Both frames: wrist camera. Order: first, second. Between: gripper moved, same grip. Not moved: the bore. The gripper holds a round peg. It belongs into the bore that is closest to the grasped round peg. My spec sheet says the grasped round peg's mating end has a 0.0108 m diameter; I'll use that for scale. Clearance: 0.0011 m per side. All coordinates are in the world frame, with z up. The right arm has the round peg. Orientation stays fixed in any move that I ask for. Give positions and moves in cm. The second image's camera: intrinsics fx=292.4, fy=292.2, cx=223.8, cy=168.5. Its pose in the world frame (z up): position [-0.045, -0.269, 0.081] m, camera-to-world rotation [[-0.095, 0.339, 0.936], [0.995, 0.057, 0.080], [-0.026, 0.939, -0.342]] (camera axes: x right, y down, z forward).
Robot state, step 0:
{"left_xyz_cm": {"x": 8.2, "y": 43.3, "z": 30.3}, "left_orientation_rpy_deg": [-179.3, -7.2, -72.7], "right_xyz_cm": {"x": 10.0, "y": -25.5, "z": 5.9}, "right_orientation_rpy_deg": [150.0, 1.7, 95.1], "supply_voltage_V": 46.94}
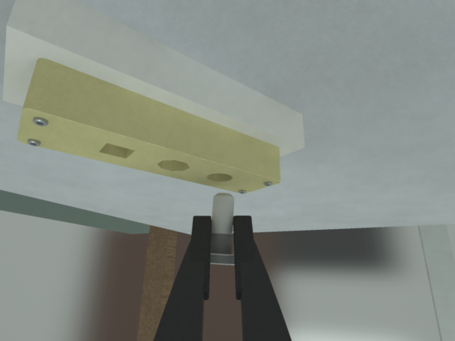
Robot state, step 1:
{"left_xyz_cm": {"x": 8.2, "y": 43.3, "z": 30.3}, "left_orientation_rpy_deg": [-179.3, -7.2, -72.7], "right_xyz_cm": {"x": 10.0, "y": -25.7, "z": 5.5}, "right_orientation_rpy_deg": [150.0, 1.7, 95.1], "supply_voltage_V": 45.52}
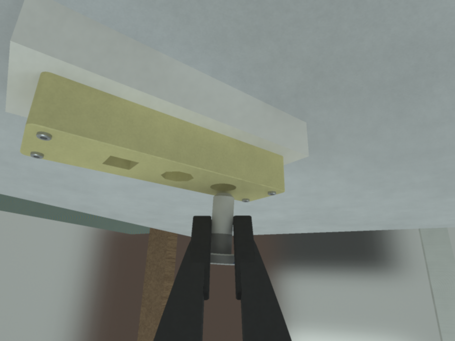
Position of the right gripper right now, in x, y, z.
{"x": 10.0, "y": -25.7, "z": 5.5}
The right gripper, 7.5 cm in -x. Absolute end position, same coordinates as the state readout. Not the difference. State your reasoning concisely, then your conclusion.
Now at {"x": 10.0, "y": -25.7, "z": 5.5}
Move by {"x": -7.5, "y": 0.0, "z": 0.0}
x: 10.0 - 7.5 = 2.5
y: -25.7 + 0.0 = -25.7
z: 5.5 + 0.0 = 5.5
=> {"x": 2.5, "y": -25.7, "z": 5.5}
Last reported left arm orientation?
[-179.3, -7.2, -72.7]
